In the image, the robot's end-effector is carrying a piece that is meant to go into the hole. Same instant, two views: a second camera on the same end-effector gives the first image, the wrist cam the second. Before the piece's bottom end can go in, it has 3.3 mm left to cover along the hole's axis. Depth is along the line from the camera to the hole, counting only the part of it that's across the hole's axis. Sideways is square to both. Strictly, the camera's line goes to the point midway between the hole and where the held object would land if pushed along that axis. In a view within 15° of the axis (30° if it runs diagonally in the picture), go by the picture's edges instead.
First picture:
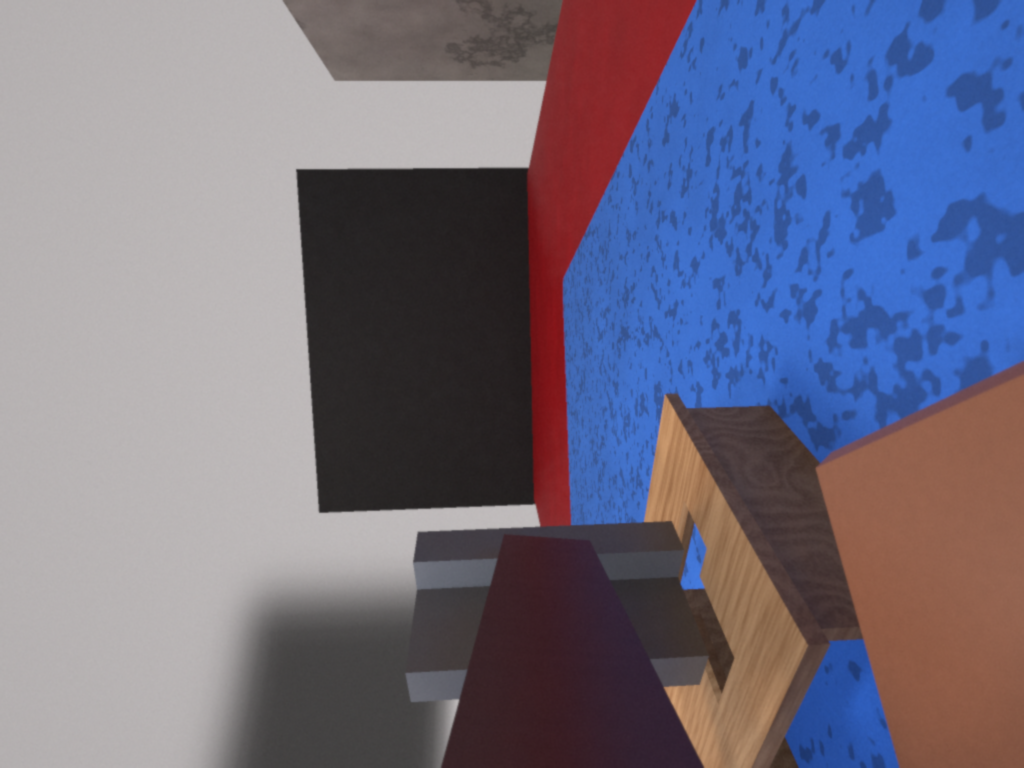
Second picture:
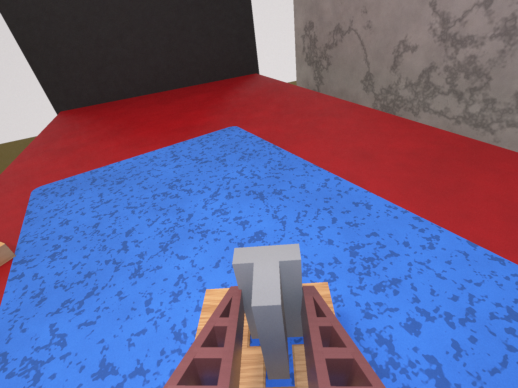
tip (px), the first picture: (681, 610)
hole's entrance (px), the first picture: (696, 607)
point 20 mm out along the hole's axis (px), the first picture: (601, 612)
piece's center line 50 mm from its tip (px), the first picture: (439, 622)
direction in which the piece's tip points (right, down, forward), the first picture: [1.00, -0.03, 0.05]
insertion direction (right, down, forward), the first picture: [1.00, -0.03, 0.05]
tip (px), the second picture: (278, 347)
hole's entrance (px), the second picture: (278, 350)
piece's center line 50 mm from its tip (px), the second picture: (267, 280)
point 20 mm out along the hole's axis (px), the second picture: (275, 327)
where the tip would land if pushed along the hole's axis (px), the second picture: (278, 351)
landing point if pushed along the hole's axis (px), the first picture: (697, 609)
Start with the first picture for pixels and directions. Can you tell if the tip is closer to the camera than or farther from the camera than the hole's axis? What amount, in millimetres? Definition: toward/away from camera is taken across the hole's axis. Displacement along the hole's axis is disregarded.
closer, 0.2 mm
